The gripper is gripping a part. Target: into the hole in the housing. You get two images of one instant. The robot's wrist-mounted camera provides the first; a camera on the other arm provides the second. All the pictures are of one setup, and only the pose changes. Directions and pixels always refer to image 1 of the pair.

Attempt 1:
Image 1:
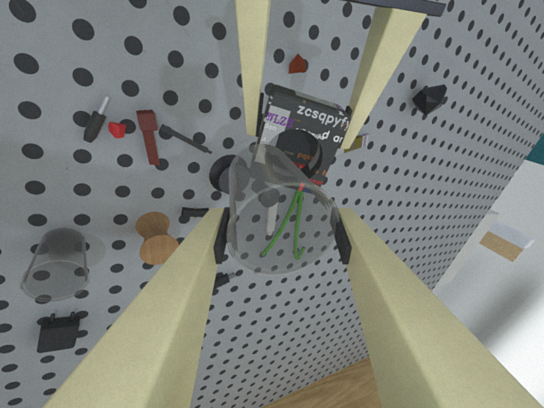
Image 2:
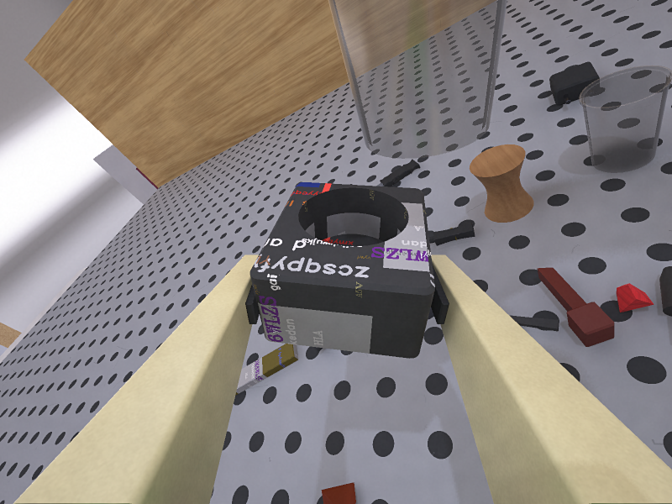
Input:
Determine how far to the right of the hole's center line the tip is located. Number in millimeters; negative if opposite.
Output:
-23
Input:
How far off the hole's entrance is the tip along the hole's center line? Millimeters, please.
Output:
30 mm

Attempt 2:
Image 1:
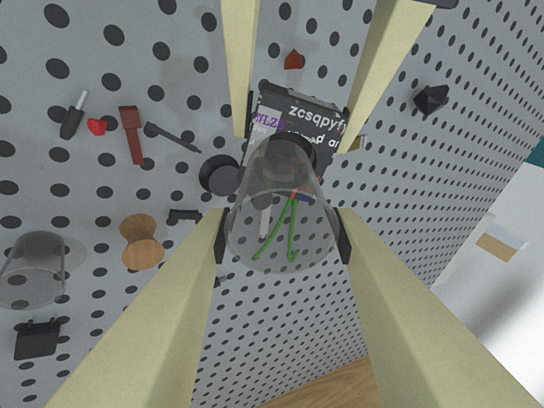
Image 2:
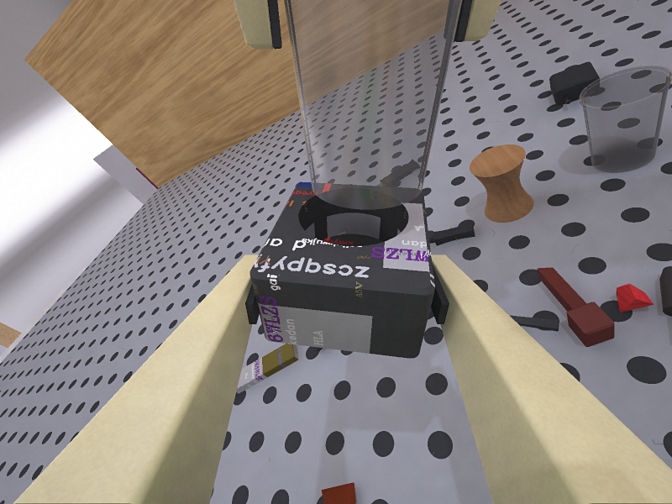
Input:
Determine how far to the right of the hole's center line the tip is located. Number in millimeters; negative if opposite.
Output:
-4
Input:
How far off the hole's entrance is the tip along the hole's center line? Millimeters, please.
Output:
12 mm

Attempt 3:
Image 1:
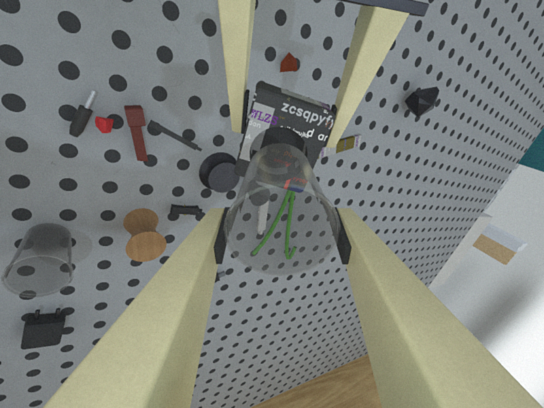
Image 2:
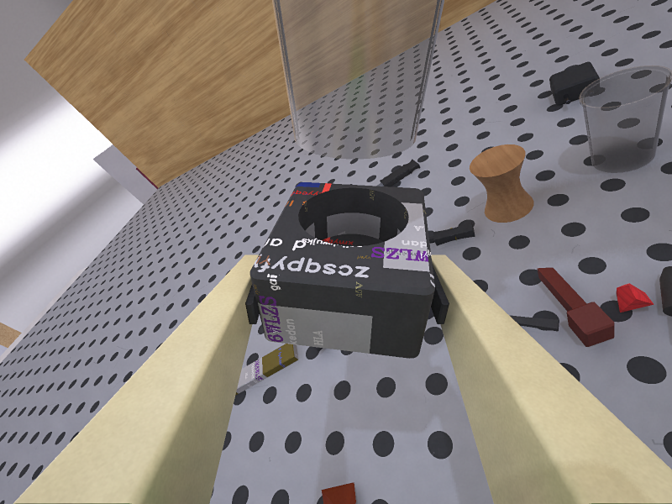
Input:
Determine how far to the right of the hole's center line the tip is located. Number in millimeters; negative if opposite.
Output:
0
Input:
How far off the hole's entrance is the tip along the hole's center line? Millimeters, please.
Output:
29 mm
